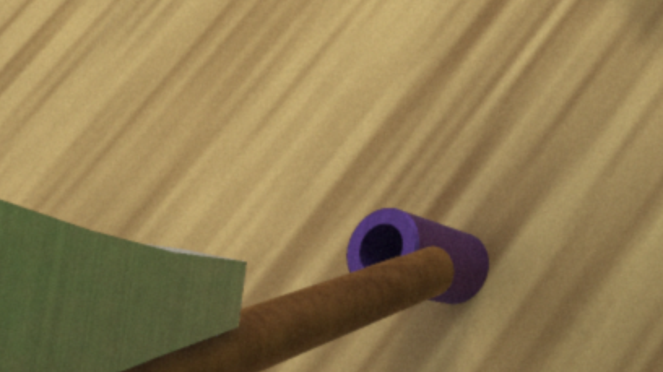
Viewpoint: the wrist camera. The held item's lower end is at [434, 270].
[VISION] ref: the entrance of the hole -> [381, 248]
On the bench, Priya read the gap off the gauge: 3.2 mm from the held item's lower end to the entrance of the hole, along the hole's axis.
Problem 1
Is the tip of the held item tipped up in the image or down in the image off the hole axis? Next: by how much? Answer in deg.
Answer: Up, 18°
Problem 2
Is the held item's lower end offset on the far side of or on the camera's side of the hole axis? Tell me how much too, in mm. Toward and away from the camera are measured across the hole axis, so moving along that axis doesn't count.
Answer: Camera's side, 10.4 mm
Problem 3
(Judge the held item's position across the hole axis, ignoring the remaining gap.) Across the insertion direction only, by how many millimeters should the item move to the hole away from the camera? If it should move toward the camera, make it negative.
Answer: +10.4 mm
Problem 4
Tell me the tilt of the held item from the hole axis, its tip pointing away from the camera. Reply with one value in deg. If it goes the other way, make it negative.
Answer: -1
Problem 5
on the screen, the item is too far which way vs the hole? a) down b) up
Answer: a
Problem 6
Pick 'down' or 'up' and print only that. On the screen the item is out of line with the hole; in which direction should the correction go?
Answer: up
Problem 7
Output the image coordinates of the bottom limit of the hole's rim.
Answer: [372, 272]
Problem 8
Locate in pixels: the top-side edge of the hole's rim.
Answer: [389, 223]
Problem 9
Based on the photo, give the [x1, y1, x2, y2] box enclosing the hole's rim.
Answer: [359, 223, 403, 273]
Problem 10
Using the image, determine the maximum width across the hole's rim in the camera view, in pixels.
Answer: 52 px
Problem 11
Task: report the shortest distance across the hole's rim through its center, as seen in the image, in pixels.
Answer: 41 px
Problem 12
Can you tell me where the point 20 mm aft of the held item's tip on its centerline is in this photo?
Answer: [330, 309]
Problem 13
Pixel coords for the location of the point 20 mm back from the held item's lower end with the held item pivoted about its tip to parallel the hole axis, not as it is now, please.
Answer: [349, 249]
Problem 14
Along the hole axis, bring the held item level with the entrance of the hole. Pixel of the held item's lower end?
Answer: [446, 273]
